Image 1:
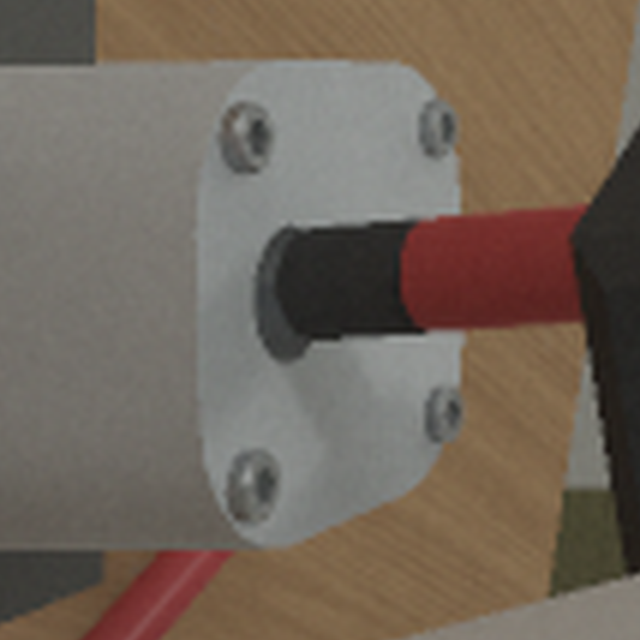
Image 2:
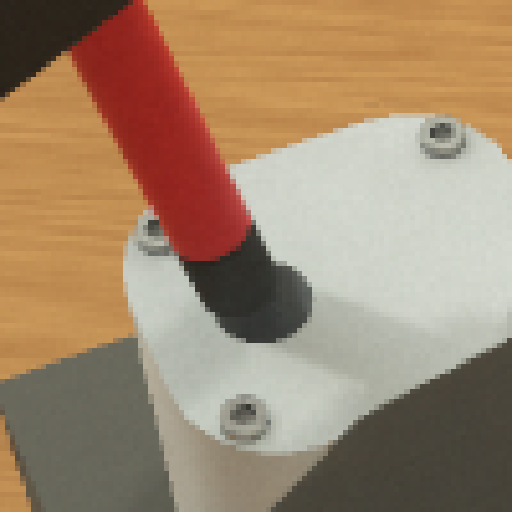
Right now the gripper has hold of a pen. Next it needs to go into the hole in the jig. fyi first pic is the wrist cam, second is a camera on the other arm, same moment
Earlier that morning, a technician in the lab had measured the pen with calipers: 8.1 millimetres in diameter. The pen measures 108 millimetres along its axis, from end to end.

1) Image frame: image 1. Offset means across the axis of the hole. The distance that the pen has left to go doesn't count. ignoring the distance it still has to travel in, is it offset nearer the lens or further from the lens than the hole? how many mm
nearer the lens, 1.8 mm

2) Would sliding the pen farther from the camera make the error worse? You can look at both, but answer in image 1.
No

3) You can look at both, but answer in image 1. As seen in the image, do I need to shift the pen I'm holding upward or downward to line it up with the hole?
downward

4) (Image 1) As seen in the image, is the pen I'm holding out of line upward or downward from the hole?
upward

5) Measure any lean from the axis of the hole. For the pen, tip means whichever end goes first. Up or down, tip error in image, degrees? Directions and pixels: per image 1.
Down 3°

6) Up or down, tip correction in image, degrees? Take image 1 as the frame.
Up 3°

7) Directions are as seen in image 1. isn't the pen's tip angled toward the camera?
no

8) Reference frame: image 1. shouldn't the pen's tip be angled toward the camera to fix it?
yes

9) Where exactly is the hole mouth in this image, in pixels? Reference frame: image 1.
(289, 294)

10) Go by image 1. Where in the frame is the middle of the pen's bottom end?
(303, 285)

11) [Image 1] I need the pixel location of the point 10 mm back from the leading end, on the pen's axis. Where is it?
(424, 275)

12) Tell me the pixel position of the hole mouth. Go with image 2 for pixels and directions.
(263, 302)

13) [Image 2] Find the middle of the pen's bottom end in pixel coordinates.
(241, 289)

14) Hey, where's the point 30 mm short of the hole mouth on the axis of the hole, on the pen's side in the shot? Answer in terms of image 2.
(232, 111)

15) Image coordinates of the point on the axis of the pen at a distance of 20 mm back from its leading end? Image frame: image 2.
(179, 168)

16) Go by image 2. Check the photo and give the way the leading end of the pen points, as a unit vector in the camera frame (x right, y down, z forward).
[0.15, 0.48, 0.87]

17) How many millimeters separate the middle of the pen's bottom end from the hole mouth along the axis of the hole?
2.0 mm

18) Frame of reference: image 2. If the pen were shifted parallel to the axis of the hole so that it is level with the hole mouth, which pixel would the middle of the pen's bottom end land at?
(243, 301)

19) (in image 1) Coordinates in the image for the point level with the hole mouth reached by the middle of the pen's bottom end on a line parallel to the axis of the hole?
(277, 285)

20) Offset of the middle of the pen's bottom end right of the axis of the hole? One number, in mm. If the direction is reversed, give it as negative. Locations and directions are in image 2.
-1.9
